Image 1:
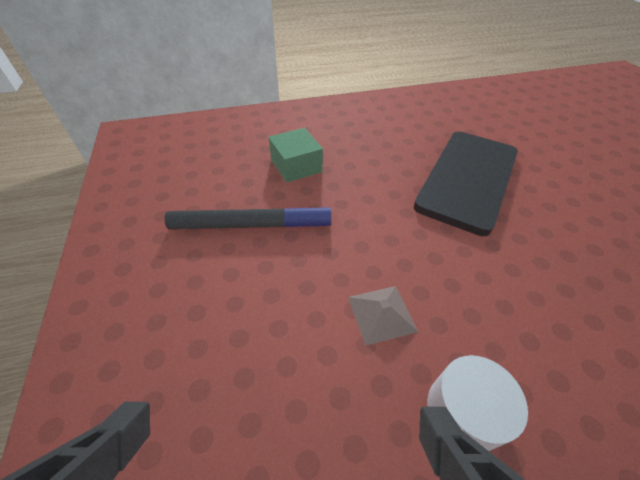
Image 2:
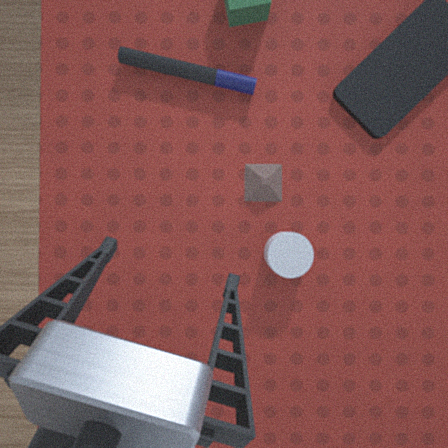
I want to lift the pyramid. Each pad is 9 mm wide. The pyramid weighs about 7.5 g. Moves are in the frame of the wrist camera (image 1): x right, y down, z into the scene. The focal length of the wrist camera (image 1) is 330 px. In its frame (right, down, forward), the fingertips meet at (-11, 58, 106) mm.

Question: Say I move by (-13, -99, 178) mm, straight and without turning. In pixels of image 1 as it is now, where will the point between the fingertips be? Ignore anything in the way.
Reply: (292, 192)

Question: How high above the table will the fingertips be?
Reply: 25 mm

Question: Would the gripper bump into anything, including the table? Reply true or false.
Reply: false
